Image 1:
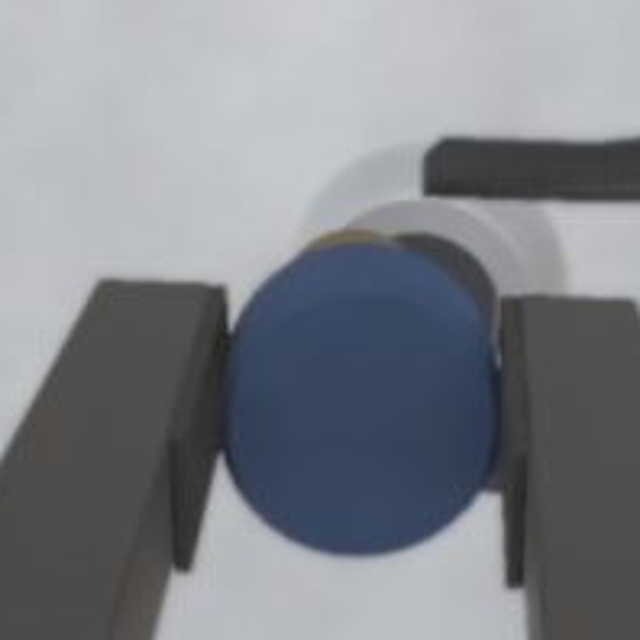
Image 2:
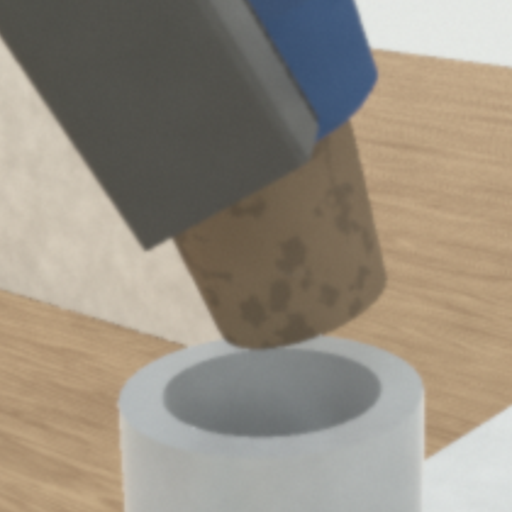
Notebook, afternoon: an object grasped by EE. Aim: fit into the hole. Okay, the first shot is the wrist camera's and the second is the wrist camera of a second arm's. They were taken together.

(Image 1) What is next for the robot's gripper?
Tilt the object's tail end 6 degrees to the left and 17 degrees toward the top of the picture, pivoting on its leading end. Shift the object 5.8 mm to the right and 2.1 mm toward the bottom of the picture. Then slide it straight in.
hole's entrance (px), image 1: (417, 320)
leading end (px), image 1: (352, 301)
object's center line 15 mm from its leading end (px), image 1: (358, 373)
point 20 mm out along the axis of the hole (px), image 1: (412, 345)
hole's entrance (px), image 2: (272, 389)
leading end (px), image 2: (303, 302)
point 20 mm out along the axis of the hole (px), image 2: (265, 121)
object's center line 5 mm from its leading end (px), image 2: (282, 244)
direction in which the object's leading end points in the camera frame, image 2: [0.28, 0.89, 0.35]
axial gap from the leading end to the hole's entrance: 4.6 mm
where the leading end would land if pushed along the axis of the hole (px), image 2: (304, 358)
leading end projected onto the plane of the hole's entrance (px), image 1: (355, 296)
